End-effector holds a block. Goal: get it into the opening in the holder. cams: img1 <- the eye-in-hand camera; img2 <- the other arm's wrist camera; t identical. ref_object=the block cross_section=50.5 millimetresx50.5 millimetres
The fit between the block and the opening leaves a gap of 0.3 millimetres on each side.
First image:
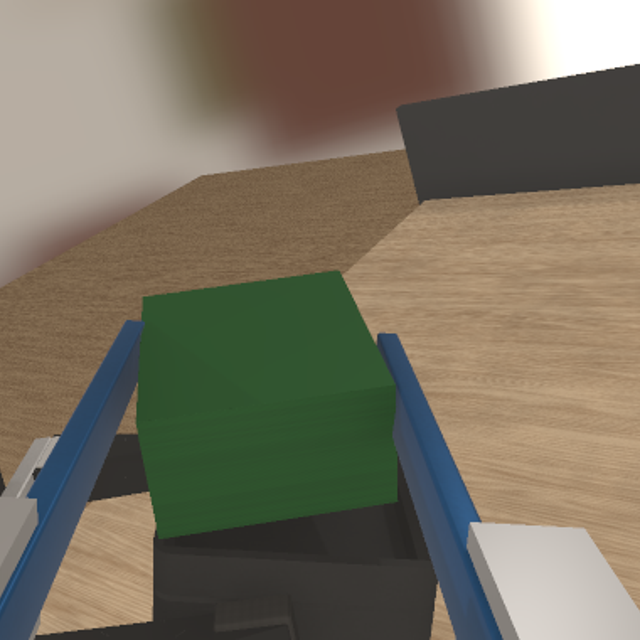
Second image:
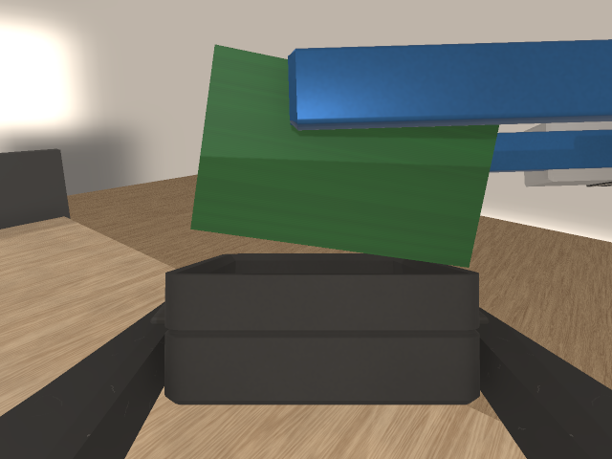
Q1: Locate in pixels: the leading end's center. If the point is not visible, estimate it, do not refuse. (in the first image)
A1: (264, 441)
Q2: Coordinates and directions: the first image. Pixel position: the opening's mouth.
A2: (293, 475)
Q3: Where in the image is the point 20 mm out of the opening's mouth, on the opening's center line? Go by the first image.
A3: (298, 400)
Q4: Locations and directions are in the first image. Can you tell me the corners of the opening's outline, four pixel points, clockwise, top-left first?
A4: (198, 417), (384, 427), (419, 553), (173, 540)
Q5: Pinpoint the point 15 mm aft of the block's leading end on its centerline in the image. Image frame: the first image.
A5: (258, 389)
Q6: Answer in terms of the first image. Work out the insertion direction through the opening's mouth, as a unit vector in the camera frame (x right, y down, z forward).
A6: [-0.04, 0.96, 0.26]
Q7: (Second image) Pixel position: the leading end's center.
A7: (315, 228)
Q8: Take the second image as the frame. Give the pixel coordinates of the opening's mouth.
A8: (317, 261)
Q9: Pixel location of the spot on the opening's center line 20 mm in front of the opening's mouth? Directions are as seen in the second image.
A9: (317, 183)
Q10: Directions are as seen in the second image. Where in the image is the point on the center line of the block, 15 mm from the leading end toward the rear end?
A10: (325, 165)
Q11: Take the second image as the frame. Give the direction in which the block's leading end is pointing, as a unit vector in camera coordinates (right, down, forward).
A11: [-0.16, 0.98, 0.11]
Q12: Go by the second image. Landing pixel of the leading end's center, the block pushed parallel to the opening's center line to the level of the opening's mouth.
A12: (315, 263)
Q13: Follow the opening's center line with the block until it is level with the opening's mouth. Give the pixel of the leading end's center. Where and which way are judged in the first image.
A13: (262, 472)
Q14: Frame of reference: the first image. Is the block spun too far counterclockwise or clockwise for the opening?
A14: Counterclockwise
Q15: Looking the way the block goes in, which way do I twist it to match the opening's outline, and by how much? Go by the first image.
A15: Clockwise, 8°
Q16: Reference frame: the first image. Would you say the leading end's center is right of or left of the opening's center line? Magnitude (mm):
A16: 7.4 mm left
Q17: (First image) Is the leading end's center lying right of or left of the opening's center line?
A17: left
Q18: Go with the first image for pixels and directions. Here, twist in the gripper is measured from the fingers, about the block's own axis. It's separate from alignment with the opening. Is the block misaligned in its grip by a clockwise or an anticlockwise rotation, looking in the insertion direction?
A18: Anticlockwise
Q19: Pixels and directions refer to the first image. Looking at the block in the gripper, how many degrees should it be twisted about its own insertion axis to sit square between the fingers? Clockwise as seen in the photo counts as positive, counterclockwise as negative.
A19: 8°
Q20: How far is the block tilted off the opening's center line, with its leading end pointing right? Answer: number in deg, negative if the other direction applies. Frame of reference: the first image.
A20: +7
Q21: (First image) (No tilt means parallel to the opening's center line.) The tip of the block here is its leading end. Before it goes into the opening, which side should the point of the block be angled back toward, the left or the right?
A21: It should be angled back toward the left.
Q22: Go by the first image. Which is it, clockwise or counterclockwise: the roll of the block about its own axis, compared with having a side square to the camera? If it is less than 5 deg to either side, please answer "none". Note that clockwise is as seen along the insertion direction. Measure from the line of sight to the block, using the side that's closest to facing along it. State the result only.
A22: none
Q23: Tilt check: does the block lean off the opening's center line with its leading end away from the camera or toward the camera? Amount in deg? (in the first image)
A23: 10 deg away
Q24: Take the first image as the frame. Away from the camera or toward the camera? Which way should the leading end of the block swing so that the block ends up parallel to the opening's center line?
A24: toward
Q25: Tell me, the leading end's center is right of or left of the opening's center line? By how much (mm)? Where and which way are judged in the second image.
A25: 0.5 mm left
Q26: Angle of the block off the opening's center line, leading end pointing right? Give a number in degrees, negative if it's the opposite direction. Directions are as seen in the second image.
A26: -9
